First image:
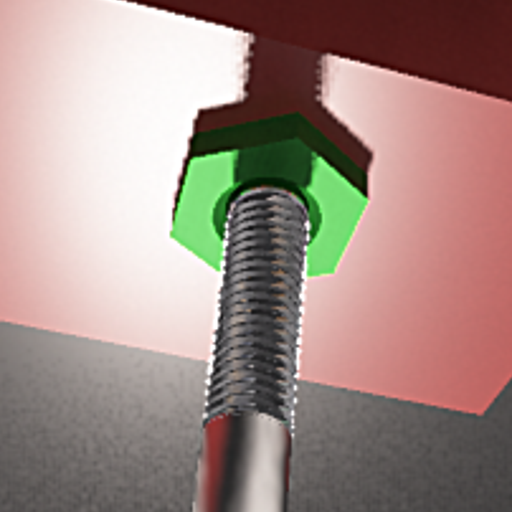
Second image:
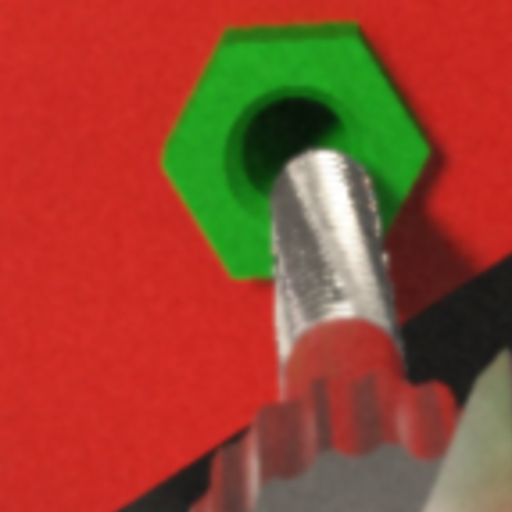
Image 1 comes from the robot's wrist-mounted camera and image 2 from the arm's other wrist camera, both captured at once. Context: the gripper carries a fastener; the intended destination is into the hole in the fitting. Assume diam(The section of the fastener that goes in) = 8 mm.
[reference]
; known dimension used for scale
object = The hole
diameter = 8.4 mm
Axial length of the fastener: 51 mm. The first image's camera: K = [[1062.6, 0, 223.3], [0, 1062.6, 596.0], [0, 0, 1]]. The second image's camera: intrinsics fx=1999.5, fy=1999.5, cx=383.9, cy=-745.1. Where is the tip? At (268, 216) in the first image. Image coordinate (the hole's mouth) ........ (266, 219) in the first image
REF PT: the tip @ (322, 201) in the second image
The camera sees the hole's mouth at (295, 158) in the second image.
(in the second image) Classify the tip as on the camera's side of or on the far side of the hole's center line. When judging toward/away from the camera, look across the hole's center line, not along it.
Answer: far side
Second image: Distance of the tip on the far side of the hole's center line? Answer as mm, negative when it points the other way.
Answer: 2.1
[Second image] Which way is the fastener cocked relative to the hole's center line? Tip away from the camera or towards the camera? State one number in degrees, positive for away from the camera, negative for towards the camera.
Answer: 1.4
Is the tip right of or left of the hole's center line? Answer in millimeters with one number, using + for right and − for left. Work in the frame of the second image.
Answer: 2.0
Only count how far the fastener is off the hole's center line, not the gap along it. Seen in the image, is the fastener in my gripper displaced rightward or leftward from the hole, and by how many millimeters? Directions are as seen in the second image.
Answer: Rightward, 2.0 mm
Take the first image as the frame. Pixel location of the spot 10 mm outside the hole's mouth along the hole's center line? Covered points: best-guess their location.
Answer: (264, 296)
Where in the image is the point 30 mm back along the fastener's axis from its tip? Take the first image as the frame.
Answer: (243, 476)
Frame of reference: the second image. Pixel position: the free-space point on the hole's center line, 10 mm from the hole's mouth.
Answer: (294, 218)
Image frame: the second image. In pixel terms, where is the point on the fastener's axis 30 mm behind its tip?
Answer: (347, 412)
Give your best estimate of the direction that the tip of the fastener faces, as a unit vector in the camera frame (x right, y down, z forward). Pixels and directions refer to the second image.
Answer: [-0.08, 0.05, 1.00]
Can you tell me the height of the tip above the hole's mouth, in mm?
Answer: 2.6 mm
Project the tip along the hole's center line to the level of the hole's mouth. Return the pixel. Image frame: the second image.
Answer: (321, 185)
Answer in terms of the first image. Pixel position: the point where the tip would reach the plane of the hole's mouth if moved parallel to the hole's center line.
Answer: (269, 197)
